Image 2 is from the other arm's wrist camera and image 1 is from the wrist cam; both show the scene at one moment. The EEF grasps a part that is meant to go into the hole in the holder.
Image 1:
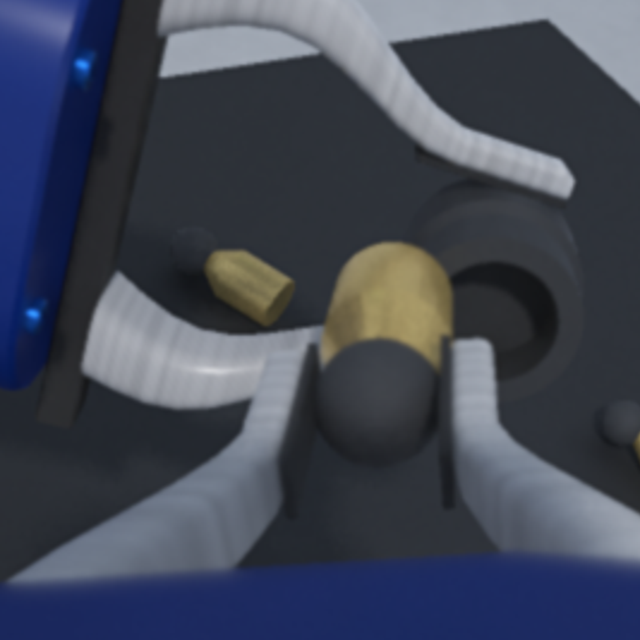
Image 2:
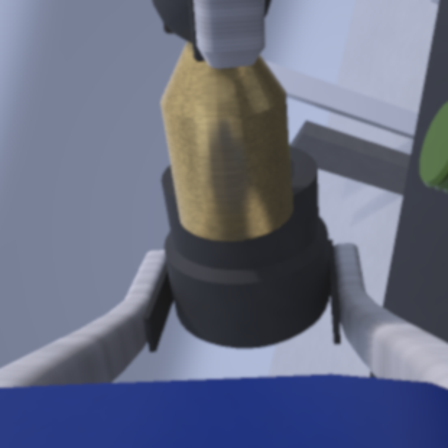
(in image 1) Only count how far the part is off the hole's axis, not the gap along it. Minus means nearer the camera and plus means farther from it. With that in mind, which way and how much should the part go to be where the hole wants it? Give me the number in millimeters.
+3.8 mm
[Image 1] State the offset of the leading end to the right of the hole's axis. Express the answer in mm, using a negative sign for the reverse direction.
-14.0
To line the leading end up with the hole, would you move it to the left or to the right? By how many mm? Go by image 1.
right, 14.0 mm
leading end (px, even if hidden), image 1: (393, 296)
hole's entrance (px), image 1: (493, 323)
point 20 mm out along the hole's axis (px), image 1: (499, 388)
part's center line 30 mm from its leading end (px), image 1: (379, 399)
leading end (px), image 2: (237, 213)
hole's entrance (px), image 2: (240, 171)
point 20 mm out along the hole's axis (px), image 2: (227, 47)
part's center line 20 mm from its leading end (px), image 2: (221, 75)
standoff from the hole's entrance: 0.2 mm
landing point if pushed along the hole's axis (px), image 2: (237, 214)
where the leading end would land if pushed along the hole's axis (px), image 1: (393, 296)
